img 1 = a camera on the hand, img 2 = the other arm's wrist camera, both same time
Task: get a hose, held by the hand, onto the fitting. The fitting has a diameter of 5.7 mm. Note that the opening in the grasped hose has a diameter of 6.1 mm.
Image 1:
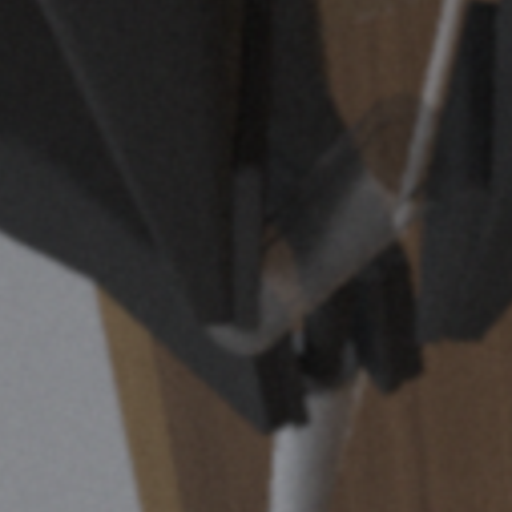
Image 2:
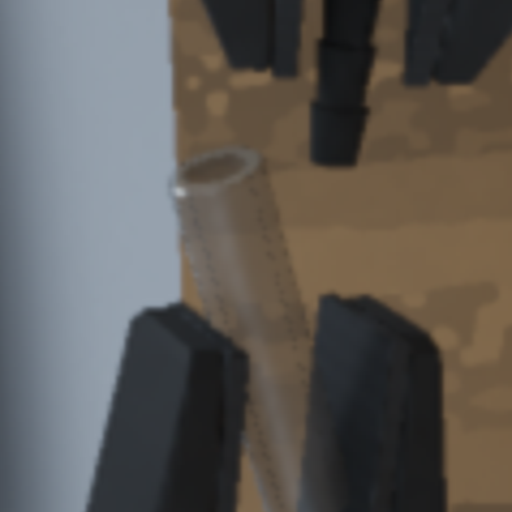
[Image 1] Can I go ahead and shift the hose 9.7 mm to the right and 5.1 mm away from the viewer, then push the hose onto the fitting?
Not yet. Tilt the hose's back end 21° to the left, pivoting on its leading end. Then make that move, and push it straight on.
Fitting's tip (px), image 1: [332, 282]
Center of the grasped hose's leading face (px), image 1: [240, 312]
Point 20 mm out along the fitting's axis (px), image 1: [344, 193]
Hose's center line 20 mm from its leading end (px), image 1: [316, 239]
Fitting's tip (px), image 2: [333, 163]
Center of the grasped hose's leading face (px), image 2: [214, 168]
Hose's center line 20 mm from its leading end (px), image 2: [265, 347]
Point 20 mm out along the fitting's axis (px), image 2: [310, 360]
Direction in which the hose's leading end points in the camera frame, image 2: [-0.23, -0.80, -0.55]
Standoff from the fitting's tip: 1.8 mm
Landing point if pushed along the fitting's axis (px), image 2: [216, 150]
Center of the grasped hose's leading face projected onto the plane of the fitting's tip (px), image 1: [240, 319]
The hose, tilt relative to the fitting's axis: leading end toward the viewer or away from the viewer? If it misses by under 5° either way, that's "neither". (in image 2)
Toward
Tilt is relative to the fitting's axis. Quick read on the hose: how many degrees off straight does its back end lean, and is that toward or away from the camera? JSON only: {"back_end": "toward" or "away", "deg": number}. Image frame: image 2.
{"back_end": "away", "deg": 10}
